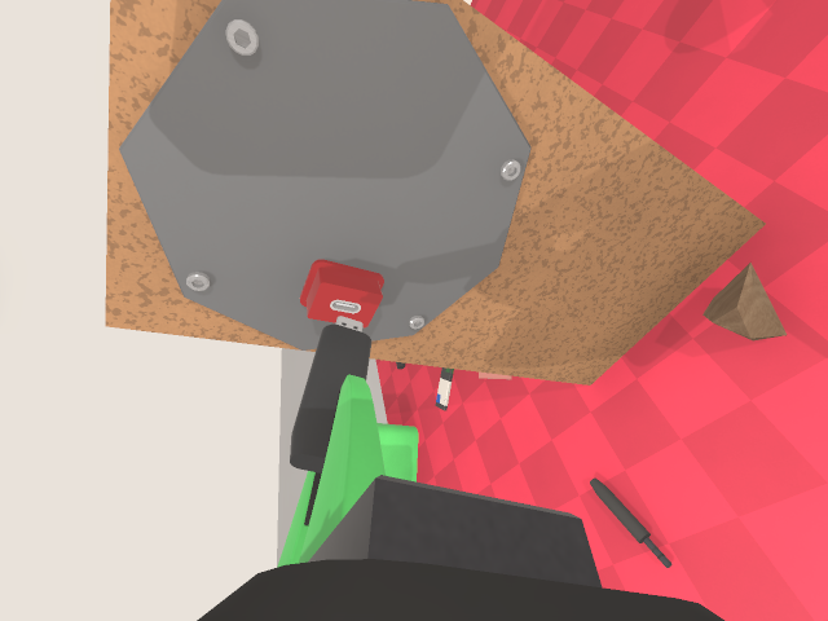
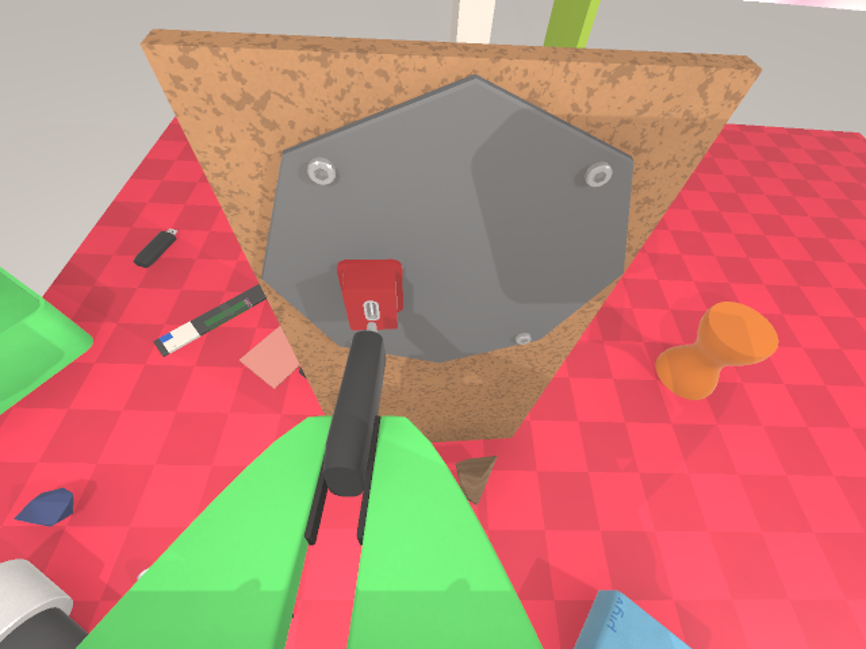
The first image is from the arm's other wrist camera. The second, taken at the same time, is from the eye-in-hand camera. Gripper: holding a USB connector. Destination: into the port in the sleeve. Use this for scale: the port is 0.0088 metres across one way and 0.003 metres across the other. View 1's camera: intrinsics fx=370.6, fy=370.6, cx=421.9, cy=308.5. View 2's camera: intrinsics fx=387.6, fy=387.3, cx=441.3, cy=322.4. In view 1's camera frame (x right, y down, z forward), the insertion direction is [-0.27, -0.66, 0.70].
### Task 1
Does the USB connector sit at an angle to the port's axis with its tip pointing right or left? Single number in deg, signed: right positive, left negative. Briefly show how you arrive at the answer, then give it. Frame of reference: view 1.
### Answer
Tip at (350, 321)
30 mm back along its center line: (332, 403)
If it were straight, that would be at (366, 401)
The difference has a component of 33.0 px left
At about 4.09 px/mm, that's 33.0 / 4.09 = 8.1 mm
Its tail end leans asin(8.1 / 30) = 16° that way, so its tip points right
Final answer: 16
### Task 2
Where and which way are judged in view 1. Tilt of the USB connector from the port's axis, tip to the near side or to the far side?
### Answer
far side
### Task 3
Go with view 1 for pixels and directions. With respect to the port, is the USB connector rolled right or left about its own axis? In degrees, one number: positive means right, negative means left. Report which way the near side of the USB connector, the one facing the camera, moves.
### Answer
-3
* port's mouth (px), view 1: (345, 306)
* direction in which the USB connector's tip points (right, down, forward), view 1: [0.00, -0.66, 0.76]
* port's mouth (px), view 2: (371, 311)
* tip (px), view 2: (373, 332)
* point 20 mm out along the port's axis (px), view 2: (370, 369)
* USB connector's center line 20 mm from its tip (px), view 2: (362, 384)
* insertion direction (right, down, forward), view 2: [-0.08, -0.83, 0.56]
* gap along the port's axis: 7.5 mm
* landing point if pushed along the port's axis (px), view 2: (373, 311)
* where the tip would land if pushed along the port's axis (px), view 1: (347, 305)
